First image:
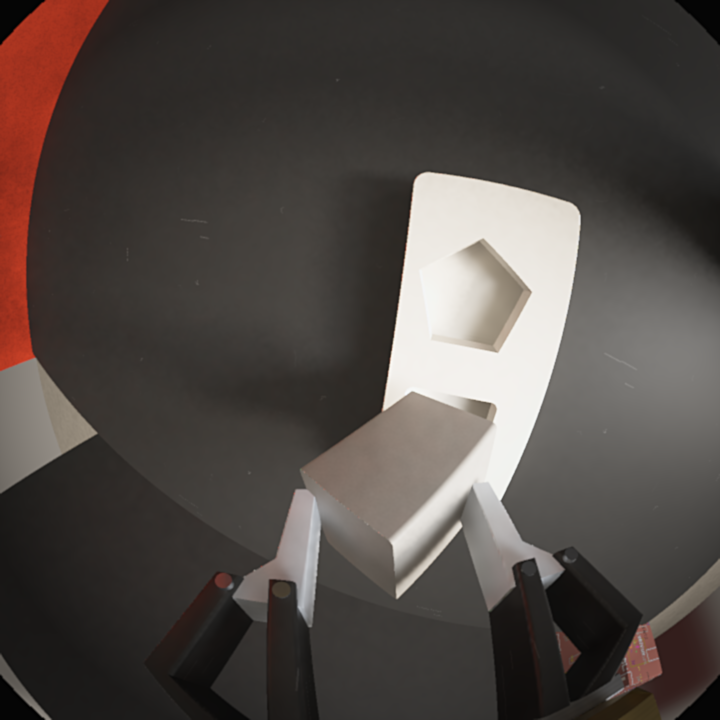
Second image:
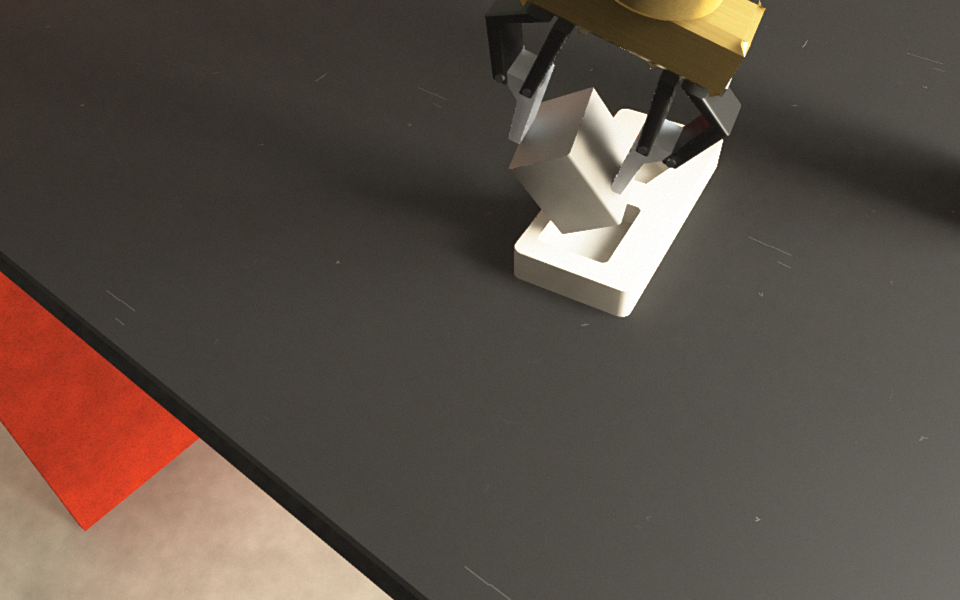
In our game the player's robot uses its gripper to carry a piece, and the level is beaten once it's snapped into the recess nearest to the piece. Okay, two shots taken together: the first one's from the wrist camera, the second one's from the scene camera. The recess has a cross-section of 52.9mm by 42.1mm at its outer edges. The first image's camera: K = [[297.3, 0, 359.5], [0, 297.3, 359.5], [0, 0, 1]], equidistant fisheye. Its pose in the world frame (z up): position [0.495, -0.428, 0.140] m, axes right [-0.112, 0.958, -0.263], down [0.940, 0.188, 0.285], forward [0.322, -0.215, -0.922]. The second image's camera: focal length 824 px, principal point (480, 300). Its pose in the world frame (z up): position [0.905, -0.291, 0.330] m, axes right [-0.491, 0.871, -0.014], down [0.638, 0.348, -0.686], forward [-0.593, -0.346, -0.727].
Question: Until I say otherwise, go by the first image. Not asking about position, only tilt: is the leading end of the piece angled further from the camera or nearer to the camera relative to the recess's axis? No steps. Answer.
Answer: Nearer
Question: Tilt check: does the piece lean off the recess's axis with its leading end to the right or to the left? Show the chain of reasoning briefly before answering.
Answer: Leading end at (447, 452)
50 mm back along its center line: (360, 536)
If it were straight, that would be at (441, 549)
The difference has a component of 87.3 px to the left
At about 3.29 px/mm, that's 87.3 / 3.29 = 26.5 mm
Its back end leans asin(26.5 / 50) = 32° that way, so its leading end points to the right
Final answer: Right
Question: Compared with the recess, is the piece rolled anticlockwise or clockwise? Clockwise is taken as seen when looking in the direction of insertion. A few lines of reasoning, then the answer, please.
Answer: Across its leading end, its midline runs from (410, 435) to (487, 471)
Matched to the recess, that would run from (411, 431) to (485, 475)
So it's rolled about 7° anticlockwise
Final answer: Anticlockwise
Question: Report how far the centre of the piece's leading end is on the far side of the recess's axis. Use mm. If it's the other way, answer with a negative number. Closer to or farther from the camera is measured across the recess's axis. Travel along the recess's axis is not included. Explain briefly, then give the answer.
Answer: The first image: leading end at (447, 452), recess at (440, 445)
The second image: leading end at (600, 196), recess at (590, 223)
Let g be the gap along the axis, d the offset away from the first image's camera, and s the offset to the right in the first image
s ≈ 3.2 mm
In the first image it looks 3.0 mm out along the axis: 0.54 g + 0.84 d - 0.02 s = 3.0
In the second image it looks 15.7 mm out along the axis: 0.75 g - 0.65 d - 0.09 s = 15.7
Solving: g = 15.7 mm, d = -6.5 mm
Final answer: -6.5
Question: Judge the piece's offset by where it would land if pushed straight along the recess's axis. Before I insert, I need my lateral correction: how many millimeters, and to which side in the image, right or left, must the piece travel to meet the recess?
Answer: 3.2 mm, left
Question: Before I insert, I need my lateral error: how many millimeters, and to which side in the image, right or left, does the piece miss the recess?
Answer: 3.2 mm, right
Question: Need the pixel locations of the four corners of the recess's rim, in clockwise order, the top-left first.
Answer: (406, 385), (499, 403), (466, 493), (387, 478)
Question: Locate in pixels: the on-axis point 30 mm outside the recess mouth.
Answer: (437, 486)
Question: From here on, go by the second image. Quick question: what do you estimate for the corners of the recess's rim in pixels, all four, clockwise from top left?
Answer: (576, 186), (642, 208), (606, 264), (536, 239)
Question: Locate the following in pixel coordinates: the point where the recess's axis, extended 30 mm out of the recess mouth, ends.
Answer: (595, 181)
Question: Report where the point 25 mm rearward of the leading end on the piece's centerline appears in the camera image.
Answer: (578, 165)
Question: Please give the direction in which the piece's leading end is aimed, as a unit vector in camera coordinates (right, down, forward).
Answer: [0.56, 0.58, 0.59]
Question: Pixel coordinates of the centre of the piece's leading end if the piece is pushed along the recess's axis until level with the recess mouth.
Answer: (598, 217)
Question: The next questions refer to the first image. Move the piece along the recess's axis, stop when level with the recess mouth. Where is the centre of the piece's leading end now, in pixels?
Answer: (447, 433)
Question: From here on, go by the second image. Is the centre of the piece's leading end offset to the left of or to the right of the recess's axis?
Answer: Right
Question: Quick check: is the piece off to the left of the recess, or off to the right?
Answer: It's off to the right.
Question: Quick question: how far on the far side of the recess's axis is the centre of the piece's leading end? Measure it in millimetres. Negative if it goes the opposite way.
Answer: 6.0
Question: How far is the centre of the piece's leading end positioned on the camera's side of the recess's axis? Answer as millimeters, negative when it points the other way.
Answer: -6.0
